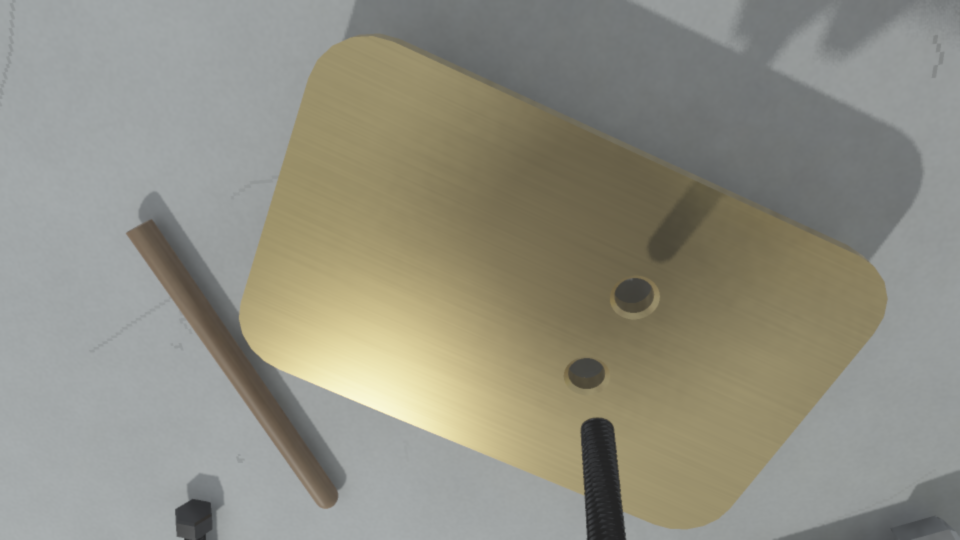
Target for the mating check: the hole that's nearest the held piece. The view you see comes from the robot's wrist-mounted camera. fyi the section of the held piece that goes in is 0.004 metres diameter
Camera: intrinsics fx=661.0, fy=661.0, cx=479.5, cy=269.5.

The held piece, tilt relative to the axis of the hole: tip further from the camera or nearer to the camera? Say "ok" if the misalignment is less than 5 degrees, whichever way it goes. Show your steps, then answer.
If it were straight, the held piece would be seen about 38° from end-on
It's seen about 49° from end-on
Its back end leans 49 - 38 = 11° further from the camera, so its tip points nearer to the camera
Answer: Nearer
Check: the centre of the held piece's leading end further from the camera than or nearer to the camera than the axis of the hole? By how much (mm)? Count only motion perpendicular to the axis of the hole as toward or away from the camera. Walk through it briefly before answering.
Tip at [597, 427], hole at [586, 376]
Gap along the axis ≈ 15.3 mm
Pushed straight in, it lands at [591, 358]
Its miss has a component of 17.6 px nearer to the camera
Scale that way ≈ 6.12 px/mm
Offset = 17.6 / 6.12 = 2.9 mm
Answer: 2.9 mm nearer
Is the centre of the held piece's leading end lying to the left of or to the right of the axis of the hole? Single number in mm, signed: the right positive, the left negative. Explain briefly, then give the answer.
Tip at [597, 427], hole at [586, 376]
Gap along the axis ≈ 15.3 mm
Pushed straight in, it lands at [591, 358]
Its miss has a component of 5.7 px to the right
Scale that way ≈ 7.27 px/mm
Offset = 5.7 / 7.27 = 0.8 mm
Answer: 0.8
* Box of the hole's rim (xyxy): [568, 360, 605, 391]
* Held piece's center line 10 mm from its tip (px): [603, 501]
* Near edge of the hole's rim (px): [585, 360]
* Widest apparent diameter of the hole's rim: 37 px
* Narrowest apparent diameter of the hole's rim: 31 px
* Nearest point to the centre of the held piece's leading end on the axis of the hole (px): [591, 447]
